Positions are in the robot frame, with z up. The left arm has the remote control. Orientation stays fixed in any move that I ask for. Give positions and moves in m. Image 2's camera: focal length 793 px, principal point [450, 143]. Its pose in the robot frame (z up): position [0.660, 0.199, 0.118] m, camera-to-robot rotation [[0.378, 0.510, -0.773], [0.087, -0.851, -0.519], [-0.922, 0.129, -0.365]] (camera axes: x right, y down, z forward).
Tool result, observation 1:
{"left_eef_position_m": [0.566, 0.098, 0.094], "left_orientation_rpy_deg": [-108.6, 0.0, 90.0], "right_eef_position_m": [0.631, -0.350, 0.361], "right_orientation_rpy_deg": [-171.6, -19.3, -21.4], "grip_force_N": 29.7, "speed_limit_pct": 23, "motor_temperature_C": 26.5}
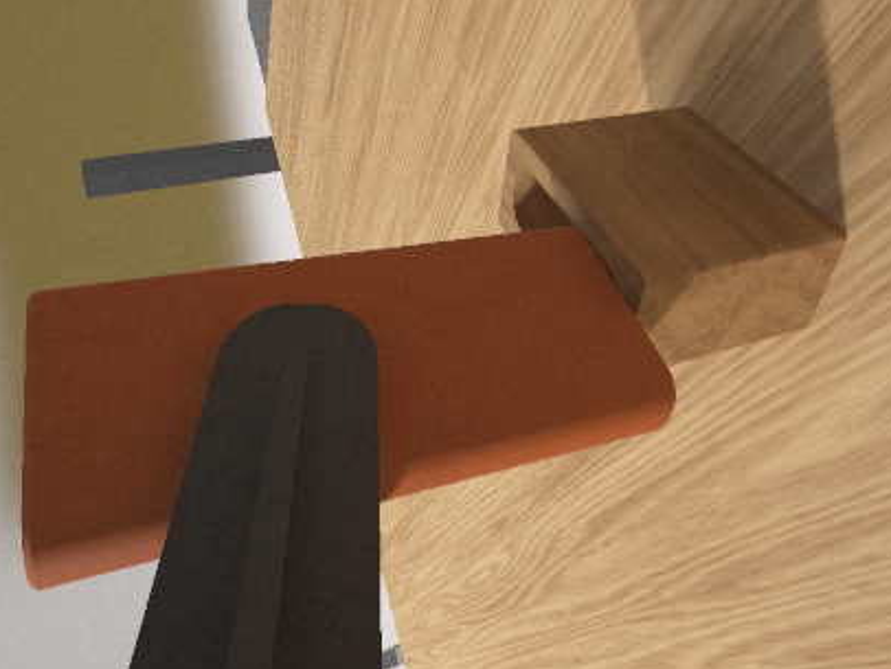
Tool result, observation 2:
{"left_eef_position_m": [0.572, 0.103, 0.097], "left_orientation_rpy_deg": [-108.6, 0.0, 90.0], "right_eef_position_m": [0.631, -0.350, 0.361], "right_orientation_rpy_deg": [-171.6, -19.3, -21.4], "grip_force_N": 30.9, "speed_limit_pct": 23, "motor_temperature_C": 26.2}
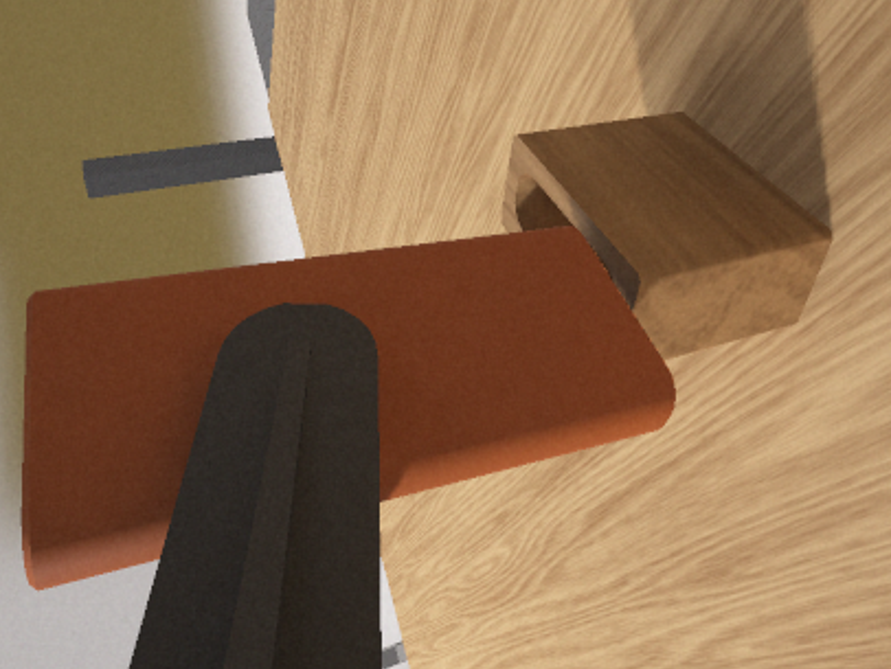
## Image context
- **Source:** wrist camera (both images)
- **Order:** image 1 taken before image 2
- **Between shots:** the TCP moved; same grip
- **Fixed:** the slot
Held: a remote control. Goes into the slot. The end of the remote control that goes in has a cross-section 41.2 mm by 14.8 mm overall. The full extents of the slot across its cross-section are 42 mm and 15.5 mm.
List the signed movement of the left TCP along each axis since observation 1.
[0.006, 0.005, 0.003]
